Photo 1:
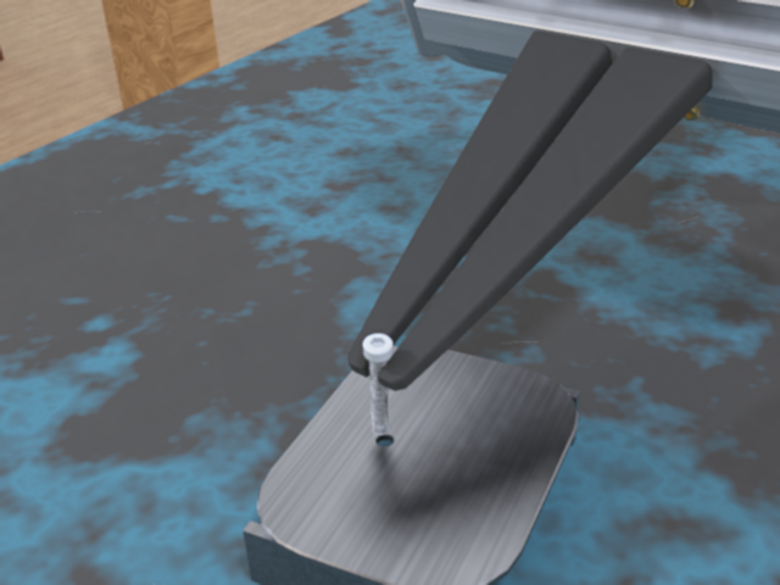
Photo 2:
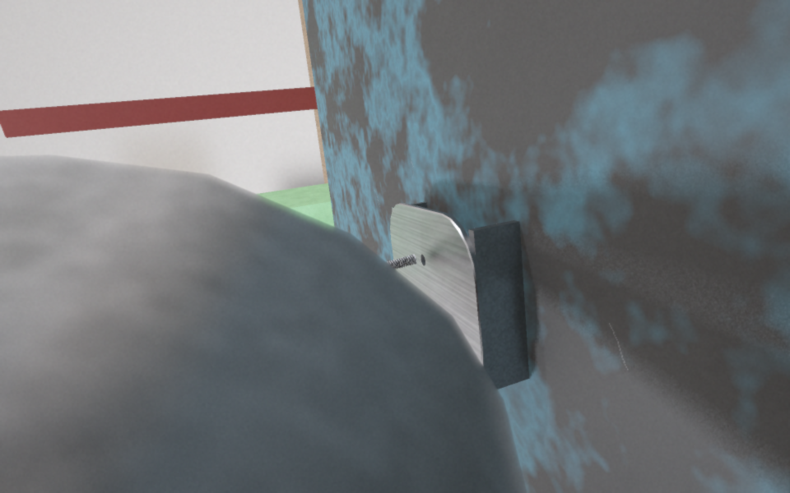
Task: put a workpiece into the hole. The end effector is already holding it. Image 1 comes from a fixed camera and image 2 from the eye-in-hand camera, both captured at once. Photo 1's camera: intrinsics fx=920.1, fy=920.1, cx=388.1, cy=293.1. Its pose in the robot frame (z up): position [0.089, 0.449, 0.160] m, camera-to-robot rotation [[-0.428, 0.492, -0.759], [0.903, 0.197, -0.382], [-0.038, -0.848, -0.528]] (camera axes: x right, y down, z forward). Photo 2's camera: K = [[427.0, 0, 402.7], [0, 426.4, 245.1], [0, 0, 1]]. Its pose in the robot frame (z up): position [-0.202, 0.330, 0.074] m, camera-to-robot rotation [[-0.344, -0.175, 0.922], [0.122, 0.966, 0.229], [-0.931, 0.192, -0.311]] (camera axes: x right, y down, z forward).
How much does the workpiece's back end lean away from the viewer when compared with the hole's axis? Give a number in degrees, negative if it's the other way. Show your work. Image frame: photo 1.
If it were straight, the workpiece would be seen about 50° from end-on
It's seen about 41° from end-on
Its back end leans 50 - 41 = 9° toward the viewer, so its tip points away from the viewer
Answer: -9

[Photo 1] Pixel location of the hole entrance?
[385, 440]

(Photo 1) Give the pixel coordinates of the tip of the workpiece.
[380, 429]

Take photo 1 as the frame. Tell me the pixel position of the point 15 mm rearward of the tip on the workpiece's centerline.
[379, 384]

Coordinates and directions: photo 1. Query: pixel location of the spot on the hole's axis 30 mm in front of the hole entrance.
[379, 334]

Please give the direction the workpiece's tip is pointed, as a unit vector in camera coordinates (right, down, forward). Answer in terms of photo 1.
[0.01, 0.75, 0.66]

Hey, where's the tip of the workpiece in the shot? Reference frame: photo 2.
[415, 258]

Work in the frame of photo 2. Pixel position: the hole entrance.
[423, 260]

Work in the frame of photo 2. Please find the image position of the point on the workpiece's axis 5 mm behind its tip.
[402, 262]

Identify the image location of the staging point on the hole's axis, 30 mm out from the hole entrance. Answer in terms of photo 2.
[345, 277]

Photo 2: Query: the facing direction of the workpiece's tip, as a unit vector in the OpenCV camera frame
[0.95, -0.25, 0.16]

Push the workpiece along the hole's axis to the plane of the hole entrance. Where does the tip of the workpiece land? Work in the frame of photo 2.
[422, 257]

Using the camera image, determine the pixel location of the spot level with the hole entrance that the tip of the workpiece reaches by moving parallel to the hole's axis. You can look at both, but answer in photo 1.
[380, 439]
